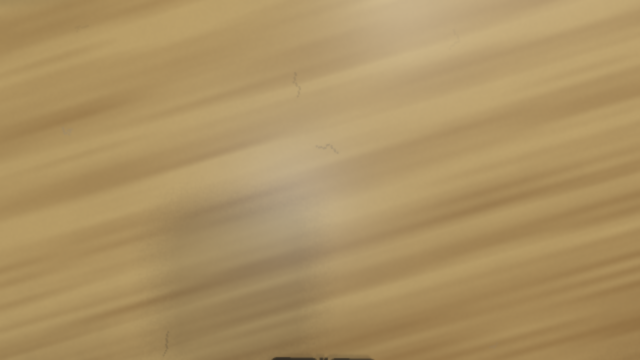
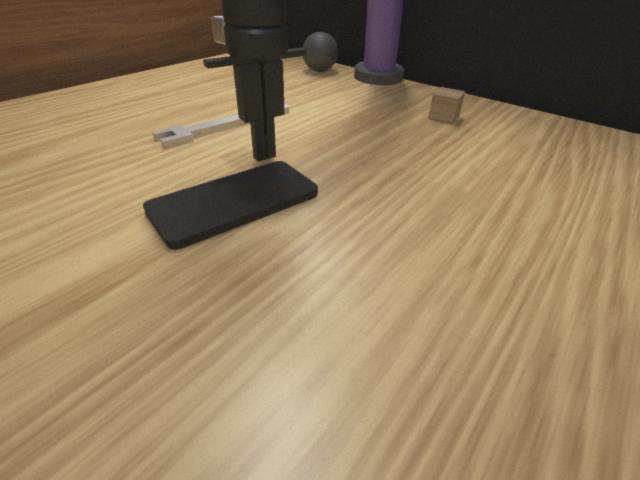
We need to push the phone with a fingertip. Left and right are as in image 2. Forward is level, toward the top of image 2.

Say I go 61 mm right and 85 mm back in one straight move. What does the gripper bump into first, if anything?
The phone
